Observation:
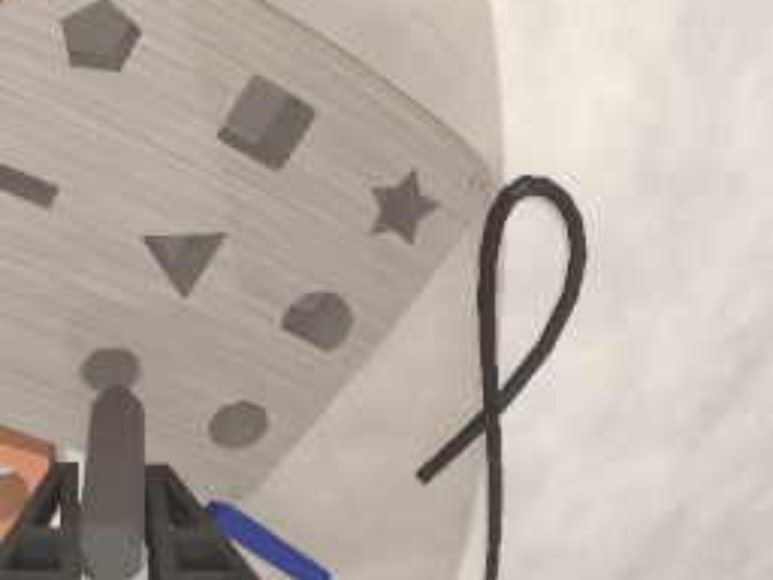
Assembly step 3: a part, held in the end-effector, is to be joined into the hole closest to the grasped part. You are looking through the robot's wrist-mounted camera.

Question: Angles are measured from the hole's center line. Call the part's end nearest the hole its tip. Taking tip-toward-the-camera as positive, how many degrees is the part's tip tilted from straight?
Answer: -3 degrees

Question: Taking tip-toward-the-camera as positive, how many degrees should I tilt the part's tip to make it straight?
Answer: 3 degrees

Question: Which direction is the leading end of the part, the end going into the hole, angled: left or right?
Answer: right

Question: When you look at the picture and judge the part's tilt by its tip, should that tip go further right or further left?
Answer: The tip should go further left.

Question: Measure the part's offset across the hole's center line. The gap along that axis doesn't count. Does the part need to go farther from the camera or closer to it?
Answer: Farther from the camera, by 2.2 mm.

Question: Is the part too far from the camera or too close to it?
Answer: Too close to the camera, by 2.2 mm.
